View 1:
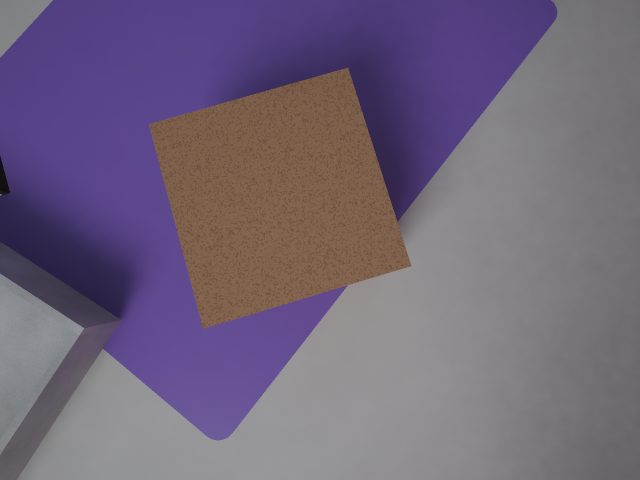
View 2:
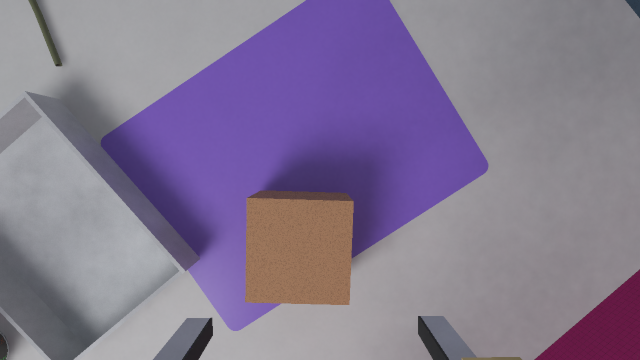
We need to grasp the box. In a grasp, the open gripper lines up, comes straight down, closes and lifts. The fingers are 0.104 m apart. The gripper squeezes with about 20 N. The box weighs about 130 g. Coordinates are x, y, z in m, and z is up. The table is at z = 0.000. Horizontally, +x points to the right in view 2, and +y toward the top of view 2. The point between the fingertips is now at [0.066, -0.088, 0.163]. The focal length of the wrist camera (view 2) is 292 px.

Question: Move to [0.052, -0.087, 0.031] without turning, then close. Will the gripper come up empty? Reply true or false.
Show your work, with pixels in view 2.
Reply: Open fingertips: [247, 246] and [355, 245]
Their height above the table: 0.031 m
Way in: clear.
The fingers overlap it by 0.031 m from their tips.
Width at the pads: 0.089 m
Once gripped, the pads press on it head-on.
Weight: about 130 g
Center of mass: [300, 242], 0.004 m horizontally from the middle of where it's gripped
The pads can hold that.
Answer: false

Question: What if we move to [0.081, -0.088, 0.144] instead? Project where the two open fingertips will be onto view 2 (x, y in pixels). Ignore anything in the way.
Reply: [250, 307] and [432, 305]

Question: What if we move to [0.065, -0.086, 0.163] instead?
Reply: [209, 321] and [415, 319]

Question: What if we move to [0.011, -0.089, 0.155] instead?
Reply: [114, 320] and [310, 318]

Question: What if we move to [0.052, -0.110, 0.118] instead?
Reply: [216, 318] and [372, 317]

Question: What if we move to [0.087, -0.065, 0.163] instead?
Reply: [252, 281] and [459, 280]
